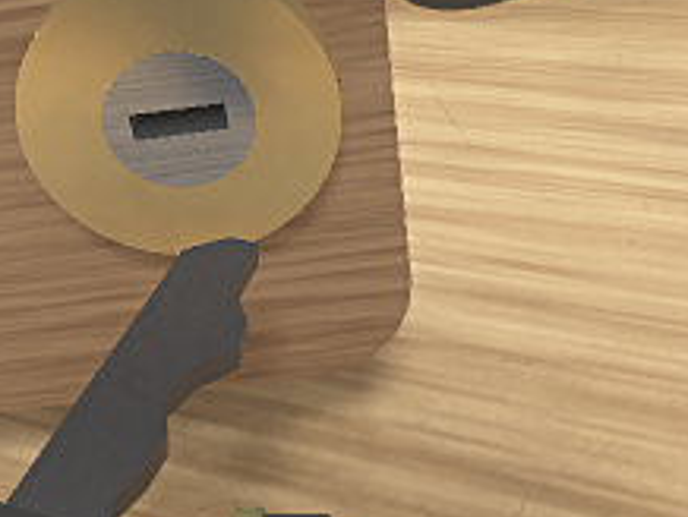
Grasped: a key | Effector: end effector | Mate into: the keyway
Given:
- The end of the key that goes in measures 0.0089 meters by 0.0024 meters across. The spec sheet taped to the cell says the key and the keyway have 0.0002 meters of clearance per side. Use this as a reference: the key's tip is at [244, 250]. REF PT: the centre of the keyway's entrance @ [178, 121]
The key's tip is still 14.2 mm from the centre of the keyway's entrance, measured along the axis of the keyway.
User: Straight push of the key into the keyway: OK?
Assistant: No. Swing the key's tail end 20° right and 5° towards the camera, pivoting on its tip. Turn it 8° counterclockwise, as seen from its tail end. Shift the key 6.9 mm left and 4.4 mm towards the camera. Then push it straight in.
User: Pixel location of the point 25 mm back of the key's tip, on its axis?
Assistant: [112, 461]
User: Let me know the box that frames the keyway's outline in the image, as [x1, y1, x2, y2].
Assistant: [128, 102, 229, 140]
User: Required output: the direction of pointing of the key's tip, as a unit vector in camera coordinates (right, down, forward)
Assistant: [0.34, -0.52, 0.79]
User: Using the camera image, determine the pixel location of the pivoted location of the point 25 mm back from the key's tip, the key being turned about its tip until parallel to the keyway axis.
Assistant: [238, 466]
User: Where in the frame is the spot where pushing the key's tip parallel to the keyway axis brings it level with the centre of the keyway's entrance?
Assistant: [247, 166]
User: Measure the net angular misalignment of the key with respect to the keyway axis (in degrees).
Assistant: 21°
